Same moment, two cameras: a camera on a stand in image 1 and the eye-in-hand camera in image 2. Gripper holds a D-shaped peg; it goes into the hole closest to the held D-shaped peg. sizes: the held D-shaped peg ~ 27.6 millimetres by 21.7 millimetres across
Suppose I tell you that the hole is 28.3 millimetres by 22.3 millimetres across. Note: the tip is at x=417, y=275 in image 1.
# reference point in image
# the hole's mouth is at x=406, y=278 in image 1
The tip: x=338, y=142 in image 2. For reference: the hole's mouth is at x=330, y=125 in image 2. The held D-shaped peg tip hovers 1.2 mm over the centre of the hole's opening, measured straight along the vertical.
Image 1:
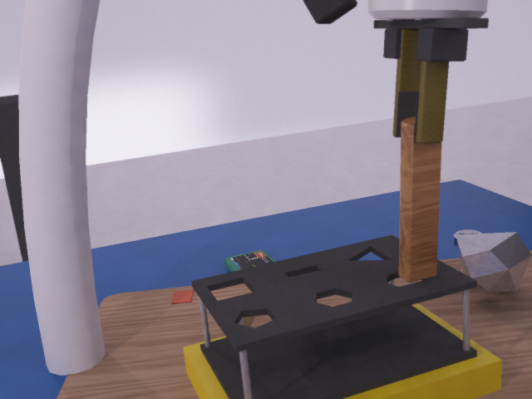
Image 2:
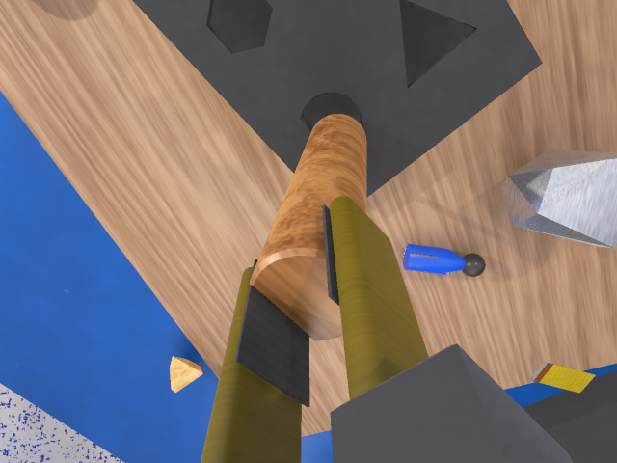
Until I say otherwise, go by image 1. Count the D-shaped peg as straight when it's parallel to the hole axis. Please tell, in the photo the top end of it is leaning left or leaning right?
right
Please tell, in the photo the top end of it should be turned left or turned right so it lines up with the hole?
left
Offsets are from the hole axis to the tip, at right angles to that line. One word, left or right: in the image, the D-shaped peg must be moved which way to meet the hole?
left
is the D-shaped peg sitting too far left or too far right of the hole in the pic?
too far right
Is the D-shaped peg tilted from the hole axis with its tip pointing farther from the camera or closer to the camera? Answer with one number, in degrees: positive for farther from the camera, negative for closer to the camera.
+4
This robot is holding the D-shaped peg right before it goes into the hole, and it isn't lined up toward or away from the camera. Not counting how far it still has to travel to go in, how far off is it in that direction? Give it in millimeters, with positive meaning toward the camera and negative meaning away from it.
-2.3 mm
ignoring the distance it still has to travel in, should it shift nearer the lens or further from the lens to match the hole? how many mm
nearer the lens, 2.3 mm
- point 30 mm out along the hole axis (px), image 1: x=405, y=241
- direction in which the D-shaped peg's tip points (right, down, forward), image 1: [0.06, 0.93, 0.35]
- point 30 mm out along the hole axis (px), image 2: x=329, y=141
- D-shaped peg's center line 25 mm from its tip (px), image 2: x=334, y=160
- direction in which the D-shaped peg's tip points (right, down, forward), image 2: [0.11, -0.53, 0.84]
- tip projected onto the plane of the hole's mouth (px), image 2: x=338, y=141
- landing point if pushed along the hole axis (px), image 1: x=417, y=277
